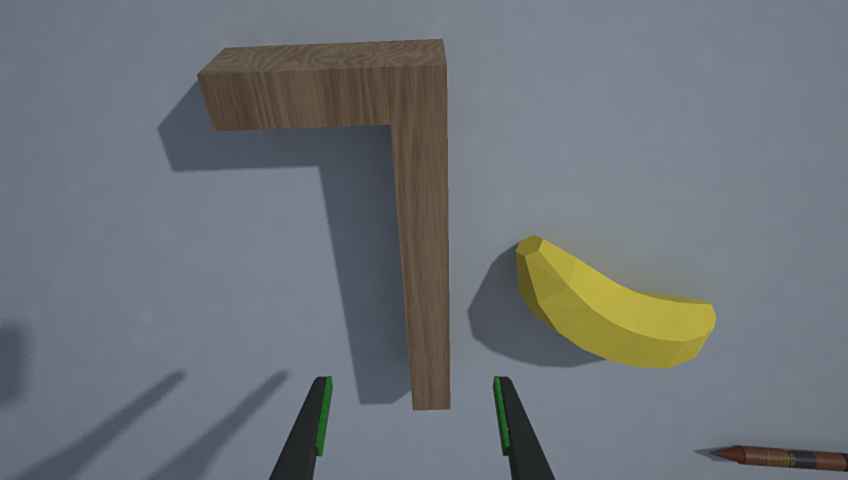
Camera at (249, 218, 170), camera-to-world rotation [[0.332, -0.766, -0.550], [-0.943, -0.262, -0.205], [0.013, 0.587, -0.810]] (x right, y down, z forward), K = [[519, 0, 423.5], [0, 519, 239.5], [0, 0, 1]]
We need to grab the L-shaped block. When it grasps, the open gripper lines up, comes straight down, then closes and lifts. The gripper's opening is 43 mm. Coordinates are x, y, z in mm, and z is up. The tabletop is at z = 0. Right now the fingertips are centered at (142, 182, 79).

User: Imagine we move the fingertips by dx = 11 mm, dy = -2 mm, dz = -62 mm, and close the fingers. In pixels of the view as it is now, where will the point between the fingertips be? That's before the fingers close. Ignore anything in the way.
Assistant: (428, 222)

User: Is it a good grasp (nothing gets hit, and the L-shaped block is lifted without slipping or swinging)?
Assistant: Yes
